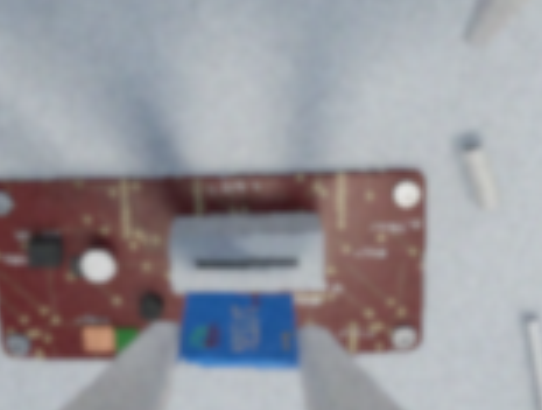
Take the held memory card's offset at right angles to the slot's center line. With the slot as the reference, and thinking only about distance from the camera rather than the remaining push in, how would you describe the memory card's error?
Further from the camera than the target
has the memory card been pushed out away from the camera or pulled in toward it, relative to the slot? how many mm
pushed out away from the camera, 4 mm
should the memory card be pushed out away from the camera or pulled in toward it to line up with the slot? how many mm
pulled in toward the camera, 4 mm
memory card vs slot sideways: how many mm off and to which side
2 mm, left
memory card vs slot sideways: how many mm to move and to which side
2 mm, right
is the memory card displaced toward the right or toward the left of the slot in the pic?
toward the left
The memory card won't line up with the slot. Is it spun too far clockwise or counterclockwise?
It's spun 4° too far clockwise.
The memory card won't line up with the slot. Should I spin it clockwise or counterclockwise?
Spin it 4° counterclockwise.
